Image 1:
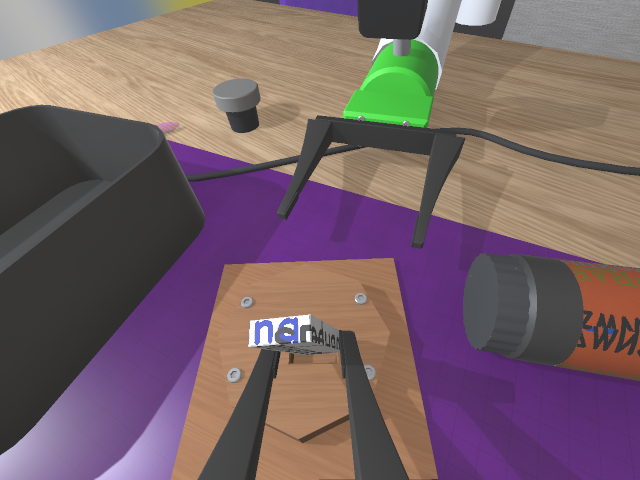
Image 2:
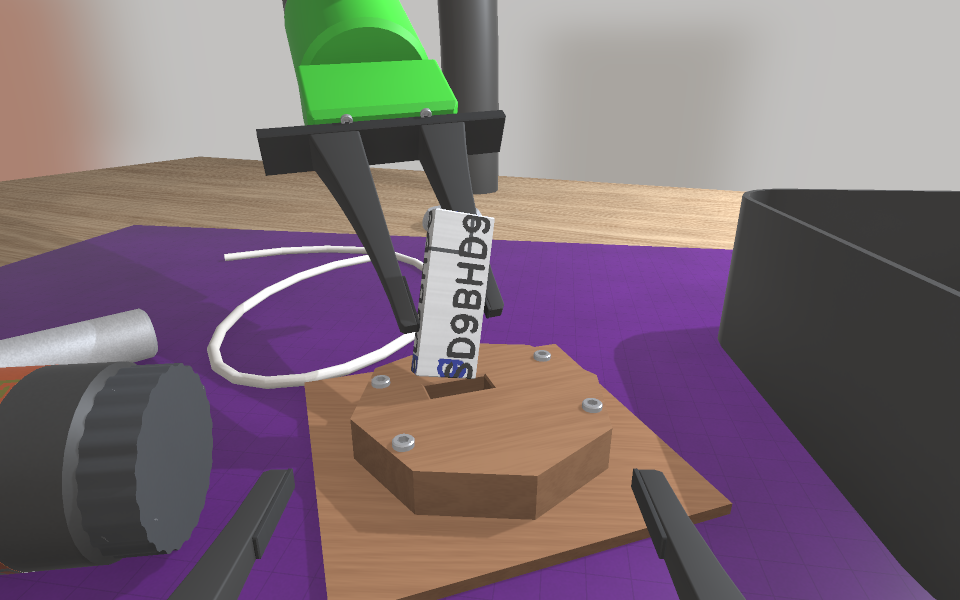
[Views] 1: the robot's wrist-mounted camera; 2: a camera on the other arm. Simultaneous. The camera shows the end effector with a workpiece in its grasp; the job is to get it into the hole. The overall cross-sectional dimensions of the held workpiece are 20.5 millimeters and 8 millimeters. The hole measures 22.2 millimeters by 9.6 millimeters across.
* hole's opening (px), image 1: [313, 352]
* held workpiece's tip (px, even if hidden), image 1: [325, 344]
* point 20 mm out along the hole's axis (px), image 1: [309, 336]
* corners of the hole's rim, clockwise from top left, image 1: [291, 343], [336, 341], [336, 362], [290, 363]
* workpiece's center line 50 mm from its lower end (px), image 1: [284, 332]
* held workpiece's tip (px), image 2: [443, 375]
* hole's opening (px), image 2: [458, 385]
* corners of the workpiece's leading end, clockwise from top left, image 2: [412, 371], [466, 374], [473, 379], [417, 376]
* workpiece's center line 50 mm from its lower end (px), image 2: [460, 227]
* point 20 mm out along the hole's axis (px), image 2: [457, 333]
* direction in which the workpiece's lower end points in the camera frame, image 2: [-0.12, 0.99, 0.03]
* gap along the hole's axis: 6 mm
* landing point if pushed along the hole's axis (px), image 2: [443, 390]
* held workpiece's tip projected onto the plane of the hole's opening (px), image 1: [325, 348]
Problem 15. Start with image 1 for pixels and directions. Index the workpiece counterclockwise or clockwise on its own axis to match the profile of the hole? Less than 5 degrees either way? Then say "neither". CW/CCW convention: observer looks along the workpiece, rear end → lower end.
neither
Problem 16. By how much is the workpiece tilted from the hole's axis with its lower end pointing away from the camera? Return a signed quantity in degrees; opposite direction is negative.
13.4
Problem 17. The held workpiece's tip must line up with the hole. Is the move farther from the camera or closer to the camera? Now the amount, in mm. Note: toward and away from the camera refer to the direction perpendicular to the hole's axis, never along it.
0 mm
